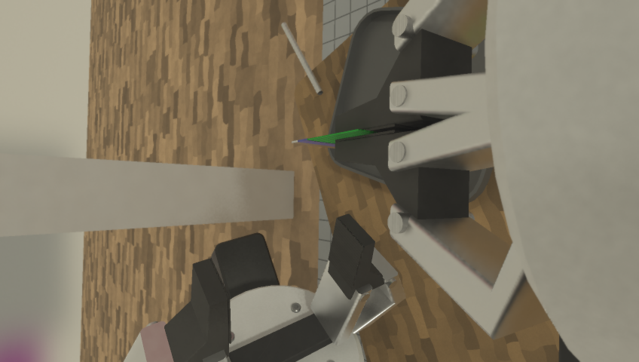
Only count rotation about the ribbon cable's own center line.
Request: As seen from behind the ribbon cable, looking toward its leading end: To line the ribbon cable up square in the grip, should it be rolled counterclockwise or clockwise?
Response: counterclockwise
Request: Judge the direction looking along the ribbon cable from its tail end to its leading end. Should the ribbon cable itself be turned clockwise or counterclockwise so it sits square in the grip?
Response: counterclockwise
